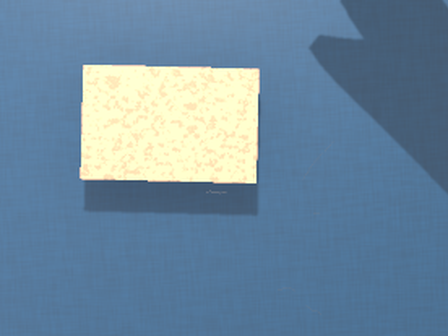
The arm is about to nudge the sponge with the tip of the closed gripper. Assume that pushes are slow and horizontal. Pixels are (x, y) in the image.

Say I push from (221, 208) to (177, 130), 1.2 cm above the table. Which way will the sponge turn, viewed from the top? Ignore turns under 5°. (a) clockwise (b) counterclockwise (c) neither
b
